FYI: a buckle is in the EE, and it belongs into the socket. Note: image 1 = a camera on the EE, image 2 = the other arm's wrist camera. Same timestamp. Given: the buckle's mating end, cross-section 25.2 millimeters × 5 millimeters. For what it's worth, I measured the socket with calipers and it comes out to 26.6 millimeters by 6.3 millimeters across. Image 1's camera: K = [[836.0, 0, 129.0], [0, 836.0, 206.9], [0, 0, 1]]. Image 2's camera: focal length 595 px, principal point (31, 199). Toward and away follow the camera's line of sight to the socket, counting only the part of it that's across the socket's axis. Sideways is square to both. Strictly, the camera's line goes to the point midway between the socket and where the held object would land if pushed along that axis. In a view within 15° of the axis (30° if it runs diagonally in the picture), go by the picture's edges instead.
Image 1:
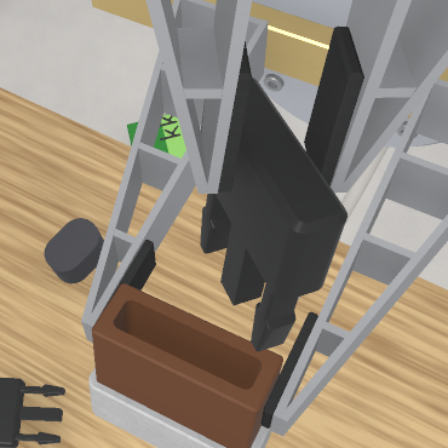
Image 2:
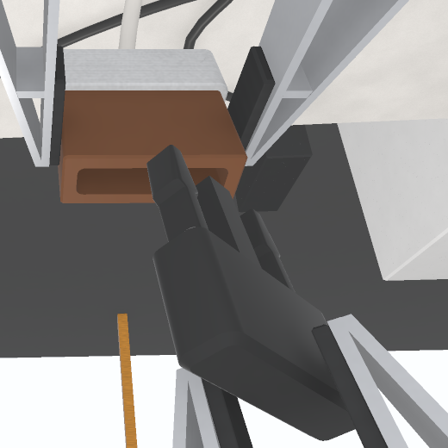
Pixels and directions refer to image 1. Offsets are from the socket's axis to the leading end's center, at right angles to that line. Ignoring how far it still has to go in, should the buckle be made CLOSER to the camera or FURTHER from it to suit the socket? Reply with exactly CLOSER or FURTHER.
CLOSER

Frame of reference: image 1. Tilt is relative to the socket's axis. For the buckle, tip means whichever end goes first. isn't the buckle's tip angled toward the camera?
yes

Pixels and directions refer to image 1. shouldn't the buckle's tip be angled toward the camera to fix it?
no

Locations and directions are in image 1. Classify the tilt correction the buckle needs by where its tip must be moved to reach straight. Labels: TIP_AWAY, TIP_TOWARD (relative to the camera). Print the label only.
TIP_AWAY

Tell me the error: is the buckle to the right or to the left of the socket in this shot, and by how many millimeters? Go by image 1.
To the right, 8 millimeters

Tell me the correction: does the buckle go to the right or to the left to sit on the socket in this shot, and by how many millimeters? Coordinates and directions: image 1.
To the left, 8 millimeters

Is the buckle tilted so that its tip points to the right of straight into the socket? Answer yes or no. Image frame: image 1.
no

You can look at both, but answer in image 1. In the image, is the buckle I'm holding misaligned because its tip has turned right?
No

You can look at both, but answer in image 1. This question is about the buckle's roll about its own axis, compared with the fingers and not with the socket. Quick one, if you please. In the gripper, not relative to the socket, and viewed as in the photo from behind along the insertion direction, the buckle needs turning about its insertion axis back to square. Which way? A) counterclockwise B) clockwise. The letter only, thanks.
B

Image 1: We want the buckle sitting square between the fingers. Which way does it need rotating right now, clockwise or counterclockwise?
It needs rotating clockwise, by 19°.

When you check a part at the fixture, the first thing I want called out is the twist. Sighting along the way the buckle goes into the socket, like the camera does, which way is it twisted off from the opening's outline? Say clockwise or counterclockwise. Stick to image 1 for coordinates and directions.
clockwise

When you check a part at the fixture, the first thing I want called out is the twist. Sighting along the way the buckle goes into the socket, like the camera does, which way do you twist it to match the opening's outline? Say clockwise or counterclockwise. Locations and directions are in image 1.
counterclockwise
